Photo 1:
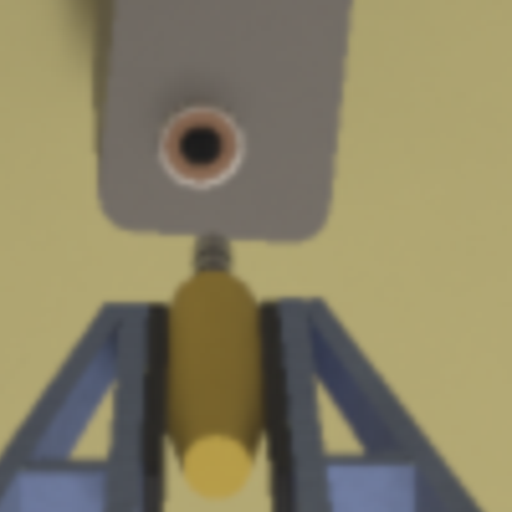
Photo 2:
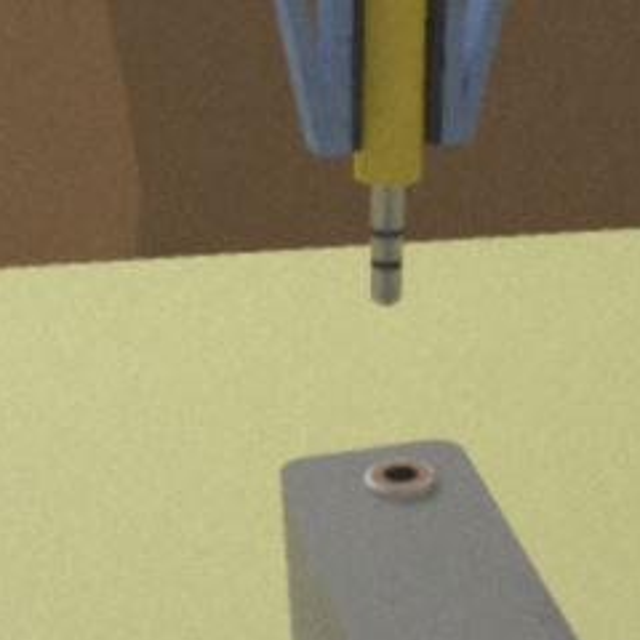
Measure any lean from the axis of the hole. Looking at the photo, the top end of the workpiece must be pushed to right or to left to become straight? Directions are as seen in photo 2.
left

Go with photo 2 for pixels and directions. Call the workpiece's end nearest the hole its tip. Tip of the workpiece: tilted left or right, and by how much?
Left by 2°

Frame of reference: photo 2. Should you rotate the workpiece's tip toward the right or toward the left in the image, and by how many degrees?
Toward the right, 2°

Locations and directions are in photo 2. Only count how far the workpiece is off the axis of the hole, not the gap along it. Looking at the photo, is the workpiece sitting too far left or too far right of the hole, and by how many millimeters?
Too far left, 1.0 mm

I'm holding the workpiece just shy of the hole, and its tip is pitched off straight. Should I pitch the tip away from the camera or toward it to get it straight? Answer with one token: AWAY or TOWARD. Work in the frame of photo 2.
AWAY

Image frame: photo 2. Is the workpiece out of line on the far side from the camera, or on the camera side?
On the far side from the camera, 3.5 mm.

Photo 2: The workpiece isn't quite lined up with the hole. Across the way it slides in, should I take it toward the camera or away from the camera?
toward

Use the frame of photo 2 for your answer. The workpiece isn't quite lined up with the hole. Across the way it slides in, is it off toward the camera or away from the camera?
away
